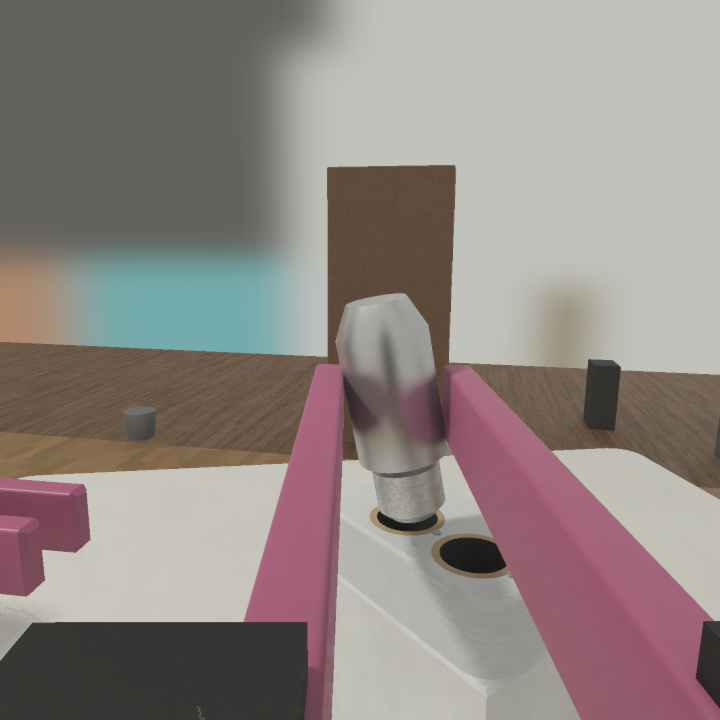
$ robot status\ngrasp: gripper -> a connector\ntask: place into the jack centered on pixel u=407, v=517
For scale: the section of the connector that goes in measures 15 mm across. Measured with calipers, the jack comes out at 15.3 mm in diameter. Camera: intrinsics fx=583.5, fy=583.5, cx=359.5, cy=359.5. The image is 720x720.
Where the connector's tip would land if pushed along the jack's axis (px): (412, 545)
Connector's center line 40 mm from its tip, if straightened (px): (418, 334)
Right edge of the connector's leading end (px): (436, 507)
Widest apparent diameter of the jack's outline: 61 px
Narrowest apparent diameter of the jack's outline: 28 px
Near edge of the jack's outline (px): (406, 531)
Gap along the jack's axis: 8.5 mm

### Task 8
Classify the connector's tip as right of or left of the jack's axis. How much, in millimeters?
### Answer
Right, 1.4 mm

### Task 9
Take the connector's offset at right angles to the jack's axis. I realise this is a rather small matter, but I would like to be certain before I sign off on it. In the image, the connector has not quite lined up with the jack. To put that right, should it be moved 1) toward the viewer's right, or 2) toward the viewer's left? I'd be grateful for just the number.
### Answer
2

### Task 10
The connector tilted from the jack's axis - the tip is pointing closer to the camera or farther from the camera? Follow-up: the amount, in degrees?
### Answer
Farther, 2.8°

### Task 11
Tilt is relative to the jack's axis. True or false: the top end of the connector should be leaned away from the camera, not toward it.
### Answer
True

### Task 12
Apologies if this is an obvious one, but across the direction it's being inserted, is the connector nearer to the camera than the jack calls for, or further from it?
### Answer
nearer

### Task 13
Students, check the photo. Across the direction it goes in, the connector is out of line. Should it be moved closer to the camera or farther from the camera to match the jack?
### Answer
Farther

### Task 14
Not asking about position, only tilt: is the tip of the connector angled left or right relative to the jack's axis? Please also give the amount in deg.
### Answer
Right, 10.7°

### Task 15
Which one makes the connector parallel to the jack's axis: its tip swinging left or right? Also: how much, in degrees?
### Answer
Left, 10.7°
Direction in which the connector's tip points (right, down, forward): [0.18, 0.96, 0.22]
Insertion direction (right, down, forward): [-0.01, 0.98, 0.20]
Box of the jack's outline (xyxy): [376, 503, 437, 531]
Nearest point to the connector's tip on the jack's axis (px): (408, 485)
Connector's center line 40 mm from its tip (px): (382, 338)
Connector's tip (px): (413, 510)
